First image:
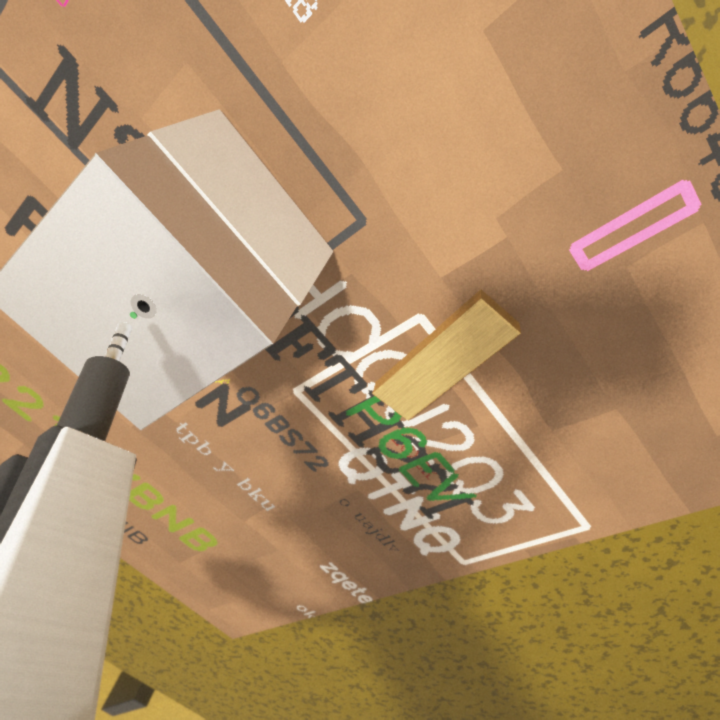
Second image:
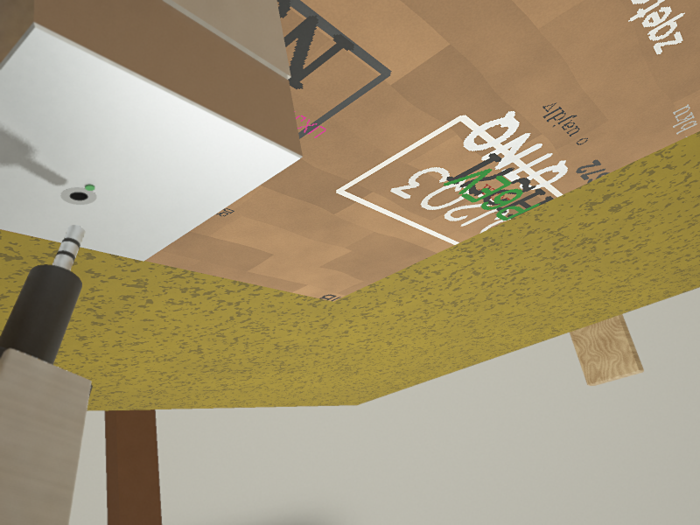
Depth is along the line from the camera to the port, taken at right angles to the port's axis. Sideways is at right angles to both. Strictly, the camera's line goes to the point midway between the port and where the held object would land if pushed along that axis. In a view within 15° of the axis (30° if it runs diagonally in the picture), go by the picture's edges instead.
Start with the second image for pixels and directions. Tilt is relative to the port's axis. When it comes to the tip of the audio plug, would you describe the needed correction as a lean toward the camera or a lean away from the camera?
Toward

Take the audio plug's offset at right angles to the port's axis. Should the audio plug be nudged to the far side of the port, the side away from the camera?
Yes

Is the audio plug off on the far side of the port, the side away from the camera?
No

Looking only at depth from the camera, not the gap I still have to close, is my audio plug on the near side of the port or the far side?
It's on the near side.

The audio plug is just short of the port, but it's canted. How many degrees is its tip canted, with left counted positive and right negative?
-16.2°

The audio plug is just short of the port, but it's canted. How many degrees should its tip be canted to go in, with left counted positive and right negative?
+16.2°

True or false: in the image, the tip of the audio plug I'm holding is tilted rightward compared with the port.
True
